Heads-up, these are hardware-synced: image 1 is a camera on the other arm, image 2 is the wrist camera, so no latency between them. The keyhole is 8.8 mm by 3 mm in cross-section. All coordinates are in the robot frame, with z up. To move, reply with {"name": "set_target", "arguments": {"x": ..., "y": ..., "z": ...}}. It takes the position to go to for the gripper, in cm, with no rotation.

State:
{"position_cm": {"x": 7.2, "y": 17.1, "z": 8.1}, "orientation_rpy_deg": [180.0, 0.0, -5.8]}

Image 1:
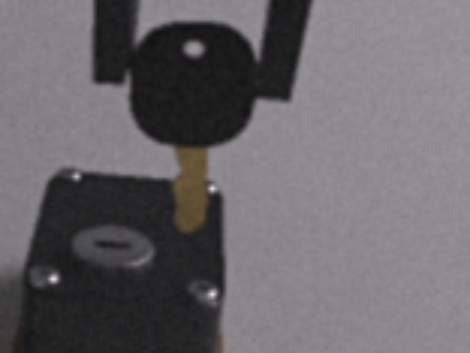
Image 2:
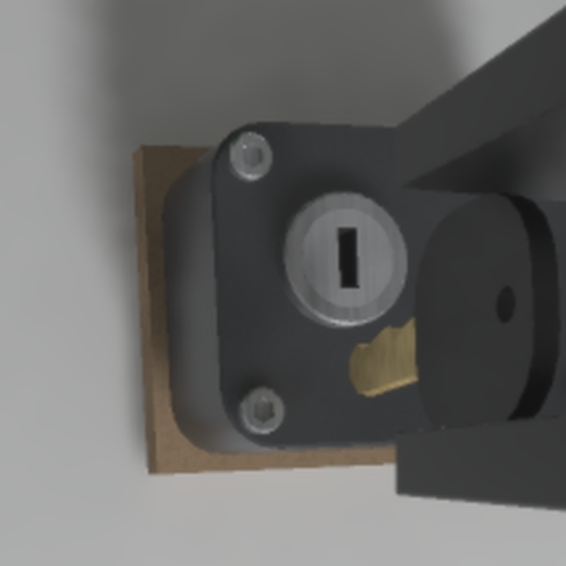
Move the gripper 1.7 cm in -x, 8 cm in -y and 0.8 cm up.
{"name": "set_target", "arguments": {"x": 5.5, "y": 9.1, "z": 8.9}}
